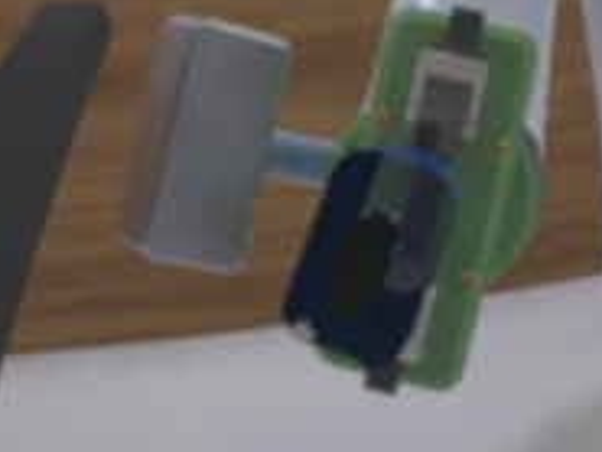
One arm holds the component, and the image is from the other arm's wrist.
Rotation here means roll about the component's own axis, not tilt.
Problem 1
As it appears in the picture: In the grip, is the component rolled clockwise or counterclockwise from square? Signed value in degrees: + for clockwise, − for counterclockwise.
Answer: 7
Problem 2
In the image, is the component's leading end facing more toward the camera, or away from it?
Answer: toward
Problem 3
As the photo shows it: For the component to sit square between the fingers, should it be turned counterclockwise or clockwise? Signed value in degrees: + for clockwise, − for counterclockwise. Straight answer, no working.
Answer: -7
